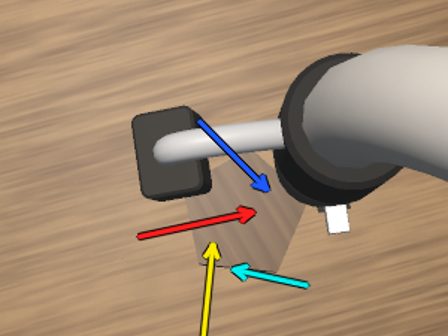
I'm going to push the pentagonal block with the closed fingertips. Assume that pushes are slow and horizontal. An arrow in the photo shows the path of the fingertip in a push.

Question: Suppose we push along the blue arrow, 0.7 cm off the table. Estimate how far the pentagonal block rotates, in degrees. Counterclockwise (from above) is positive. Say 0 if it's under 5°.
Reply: -34
